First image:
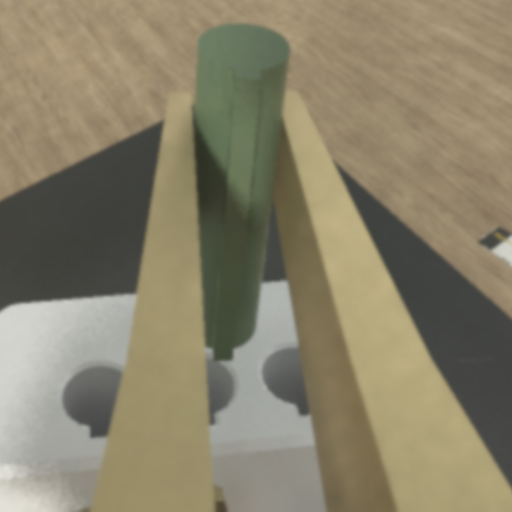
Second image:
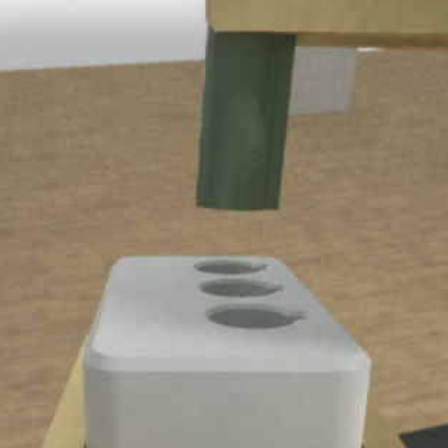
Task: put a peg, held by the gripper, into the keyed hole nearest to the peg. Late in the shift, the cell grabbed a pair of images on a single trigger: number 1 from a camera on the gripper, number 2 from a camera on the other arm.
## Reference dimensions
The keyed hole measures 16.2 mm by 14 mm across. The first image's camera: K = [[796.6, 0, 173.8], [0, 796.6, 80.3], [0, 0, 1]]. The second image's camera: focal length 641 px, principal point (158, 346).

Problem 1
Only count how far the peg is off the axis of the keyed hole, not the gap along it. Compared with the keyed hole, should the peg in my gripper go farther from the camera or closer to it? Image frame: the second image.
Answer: It should go closer to the camera.

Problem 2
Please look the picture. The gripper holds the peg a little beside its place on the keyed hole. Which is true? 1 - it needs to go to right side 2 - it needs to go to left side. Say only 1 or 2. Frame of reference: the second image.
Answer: 1

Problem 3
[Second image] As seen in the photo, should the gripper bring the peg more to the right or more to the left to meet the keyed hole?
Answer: It should bring it more to the right.

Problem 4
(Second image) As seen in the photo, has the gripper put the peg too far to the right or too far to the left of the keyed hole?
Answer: It has put it too far to the left.

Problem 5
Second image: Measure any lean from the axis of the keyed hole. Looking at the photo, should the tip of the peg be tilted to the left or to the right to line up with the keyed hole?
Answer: To the right.

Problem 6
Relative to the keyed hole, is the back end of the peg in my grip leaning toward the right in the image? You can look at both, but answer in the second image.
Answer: Yes

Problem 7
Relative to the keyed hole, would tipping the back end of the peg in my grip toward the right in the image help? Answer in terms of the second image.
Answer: No
